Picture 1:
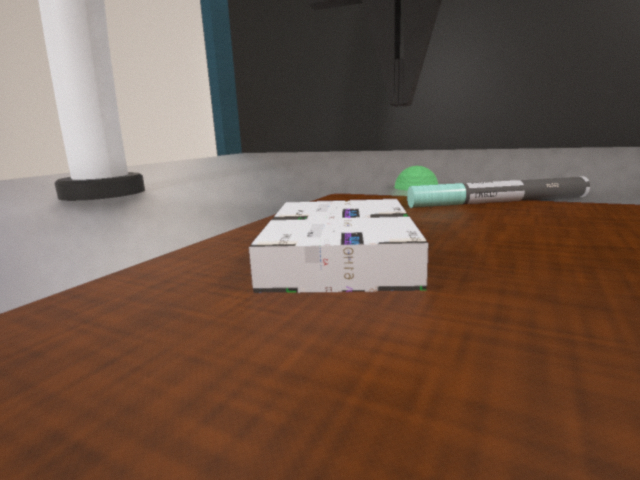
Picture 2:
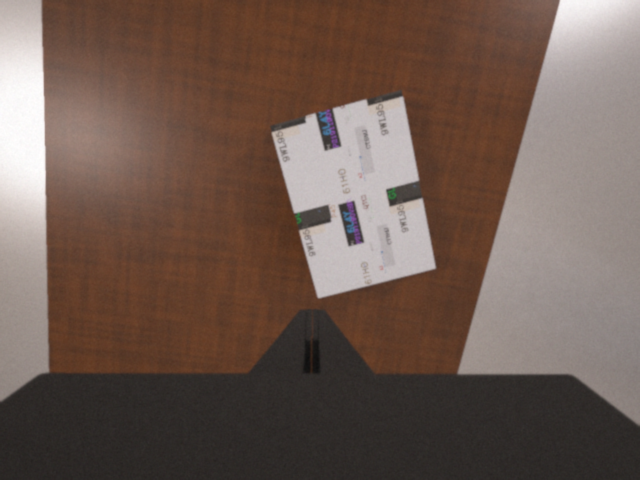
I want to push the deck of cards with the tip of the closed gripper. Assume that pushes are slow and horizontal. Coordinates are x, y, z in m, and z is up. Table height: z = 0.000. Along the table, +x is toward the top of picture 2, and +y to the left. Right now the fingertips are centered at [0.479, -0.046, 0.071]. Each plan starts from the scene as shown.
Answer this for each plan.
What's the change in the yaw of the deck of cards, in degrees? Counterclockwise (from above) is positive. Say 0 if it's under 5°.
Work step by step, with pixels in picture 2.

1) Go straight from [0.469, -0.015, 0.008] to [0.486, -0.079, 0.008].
Center of mass: [354, 199]
Path: [259, 294] to [369, 266]
Looking along the push, its line passes 0.039 m right of the center of mass.
Pushing on the right turns it counterclockwise.
Answer: 33

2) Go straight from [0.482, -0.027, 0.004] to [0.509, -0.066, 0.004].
Center of mass: [354, 199]
Path: [280, 270] to [346, 226]
Looking along the push, its line passes 0.011 m right of the center of mass.
Pushing on the right turns it counterclockwise.
Answer: 13
